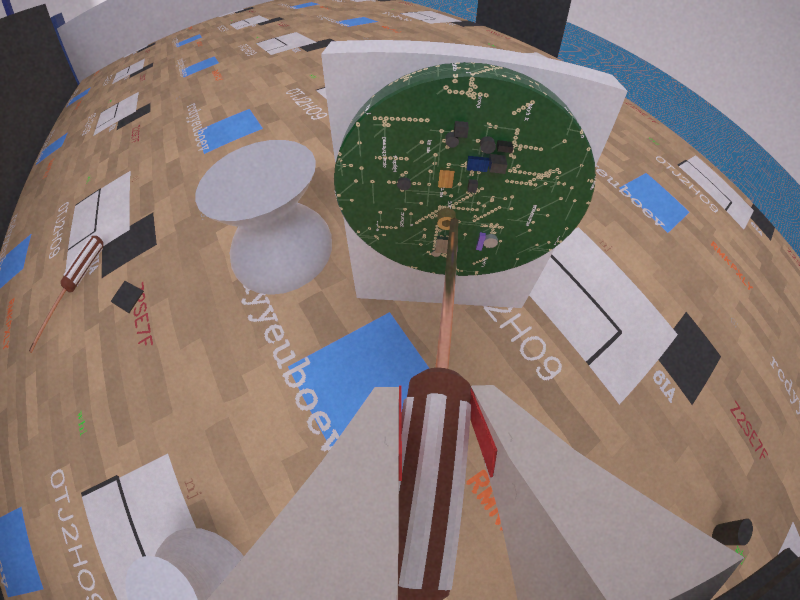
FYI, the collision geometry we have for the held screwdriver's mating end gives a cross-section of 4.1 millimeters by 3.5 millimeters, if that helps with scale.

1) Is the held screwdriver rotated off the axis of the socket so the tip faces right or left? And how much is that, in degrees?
4° right
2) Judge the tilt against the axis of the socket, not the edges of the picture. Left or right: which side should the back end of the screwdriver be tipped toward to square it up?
Right
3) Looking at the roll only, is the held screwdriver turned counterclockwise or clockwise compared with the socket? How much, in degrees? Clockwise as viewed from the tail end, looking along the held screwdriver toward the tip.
Hard to tell from this view: probably between 30° clockwise and 7° counterclockwise. I'd look again from closer, or from another side.
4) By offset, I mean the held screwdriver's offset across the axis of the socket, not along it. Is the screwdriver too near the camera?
Yes
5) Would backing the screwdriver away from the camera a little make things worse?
No
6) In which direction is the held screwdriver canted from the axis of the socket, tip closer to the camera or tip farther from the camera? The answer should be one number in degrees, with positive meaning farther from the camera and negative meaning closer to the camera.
8
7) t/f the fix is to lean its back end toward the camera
false
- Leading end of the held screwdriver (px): (454, 220)
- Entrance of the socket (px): (446, 223)
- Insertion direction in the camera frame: [0.07, -0.85, 0.52]
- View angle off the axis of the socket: 46°
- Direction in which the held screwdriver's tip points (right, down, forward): [0.15, -0.77, 0.62]
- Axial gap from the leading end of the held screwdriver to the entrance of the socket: 1.4 mm
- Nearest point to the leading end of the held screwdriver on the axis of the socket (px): (446, 225)
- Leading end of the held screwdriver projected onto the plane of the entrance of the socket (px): (454, 218)
